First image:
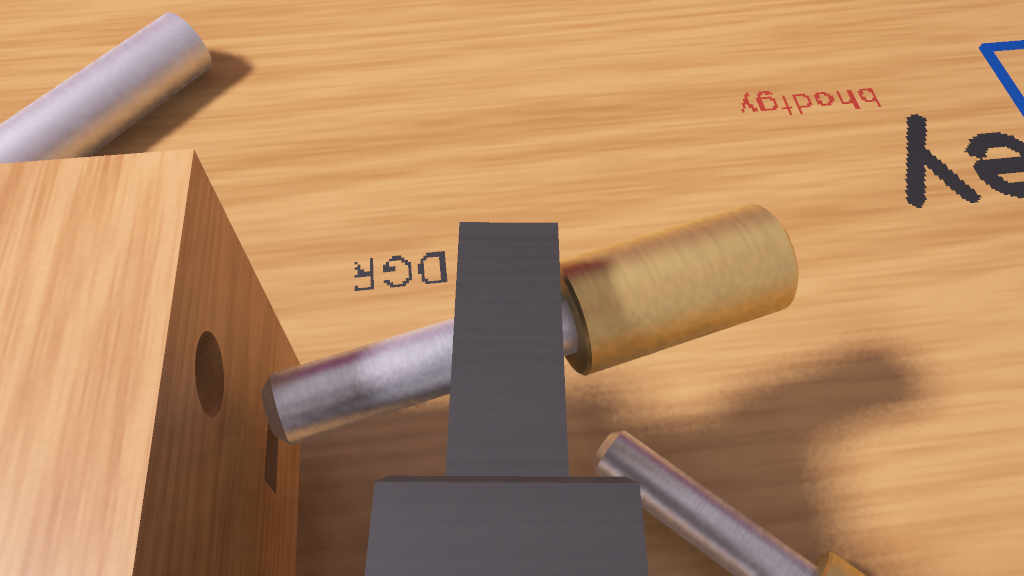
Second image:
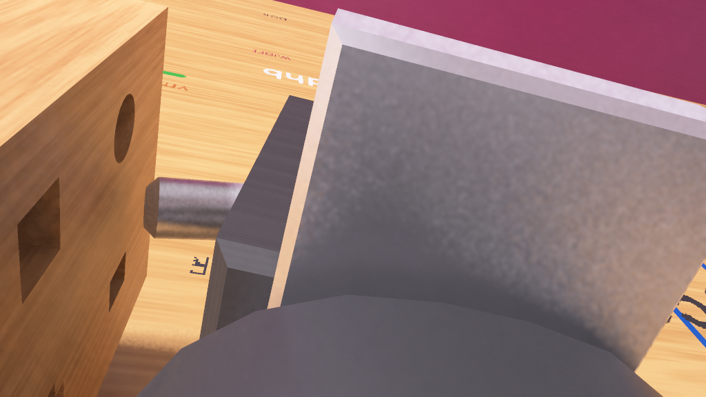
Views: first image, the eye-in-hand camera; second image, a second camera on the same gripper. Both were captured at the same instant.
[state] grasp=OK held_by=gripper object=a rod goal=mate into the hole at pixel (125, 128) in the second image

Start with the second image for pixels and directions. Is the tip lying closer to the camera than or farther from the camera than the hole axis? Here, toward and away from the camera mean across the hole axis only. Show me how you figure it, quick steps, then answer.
The second image: tip at [145, 206], hole at [125, 128]
The first image: tip at [268, 413], hole at [210, 374]
Let g be the gap along the axis, d the offset away from the second image's camera, and s the offset downward in the second image
s ≈ 11.4 mm
In the second image it looks 4.8 mm out along the axis: 0.97 g + 0.23 d - 0.02 s = 4.8
In the first image it looks 6.0 mm across the axis (down is positive): -0.54 d + 0.84 s = 6.0
Solving: g = 3.6 mm, d = 6.6 mm
Final answer: Farther
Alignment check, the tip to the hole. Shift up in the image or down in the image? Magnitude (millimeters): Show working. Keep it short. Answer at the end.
Tip at [145, 206], hole at [125, 128]
Gap along the axis ≈ 3.6 mm
Pushed straight in, it lands at [121, 203]
Its miss has a component of 73.6 px down in the image
Scale that way ≈ 6.45 px/mm
Offset = 73.6 / 6.45 = 11.4 mm
Final answer: Up, 11.4 mm
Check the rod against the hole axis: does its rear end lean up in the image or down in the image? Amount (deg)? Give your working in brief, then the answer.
Tip at [145, 206]
10 mm back along its center line: [208, 210]
If it were straight, that would be at [207, 217]
The difference has a component of 6.1 px up in the image
At about 5.97 px/mm, that's 6.1 / 5.97 = 1.0 mm
Its rear end leans asin(1.0 / 10) = 6° that way, so its tip points down in the image
Final answer: Up, 6°
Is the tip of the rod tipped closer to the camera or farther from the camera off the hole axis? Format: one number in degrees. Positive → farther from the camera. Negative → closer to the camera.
-13
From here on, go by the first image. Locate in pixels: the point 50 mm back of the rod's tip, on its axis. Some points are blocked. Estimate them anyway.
[604, 307]
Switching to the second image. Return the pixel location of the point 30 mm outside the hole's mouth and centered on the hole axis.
[321, 166]
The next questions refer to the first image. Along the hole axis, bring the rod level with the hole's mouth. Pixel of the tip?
[241, 415]
